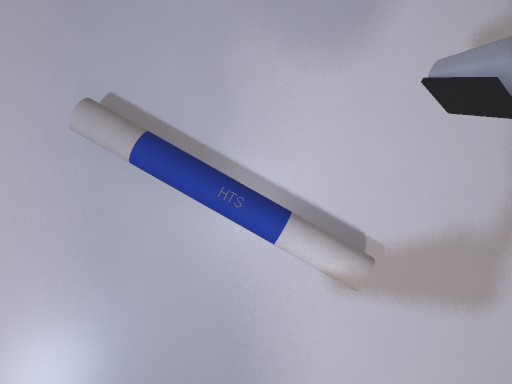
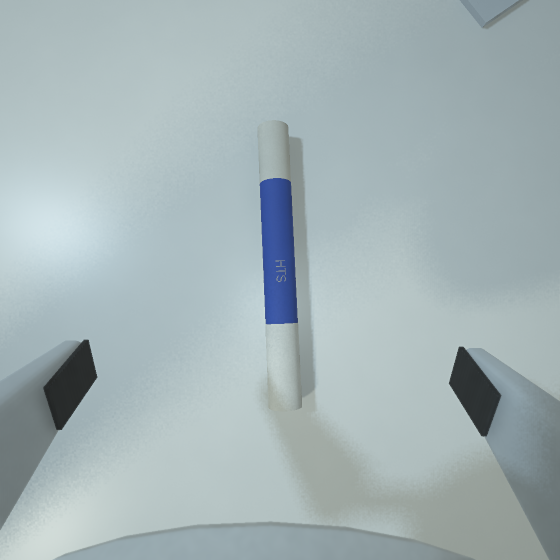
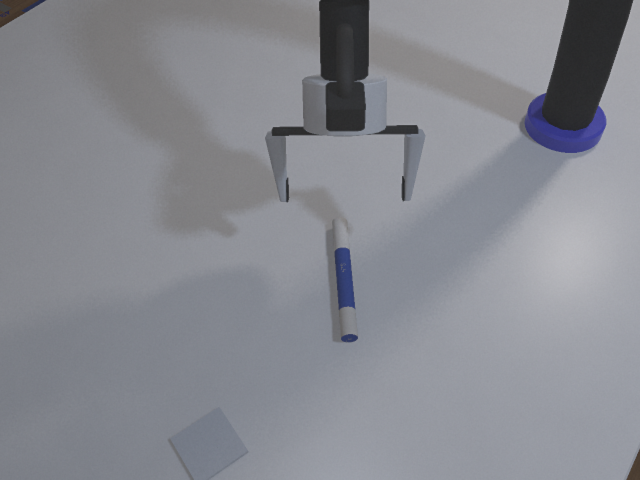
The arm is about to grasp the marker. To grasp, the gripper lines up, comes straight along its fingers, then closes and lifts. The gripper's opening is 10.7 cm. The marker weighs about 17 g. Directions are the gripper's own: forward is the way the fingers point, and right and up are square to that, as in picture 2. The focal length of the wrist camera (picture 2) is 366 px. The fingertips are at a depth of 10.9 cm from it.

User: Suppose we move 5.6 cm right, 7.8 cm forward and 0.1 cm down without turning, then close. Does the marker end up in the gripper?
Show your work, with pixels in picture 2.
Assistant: Open fingertips: (280, 264) and (497, 269)
Their height above the table: 1.1 cm
Way in: a finger hits the marker at (279, 284).
Answer: No
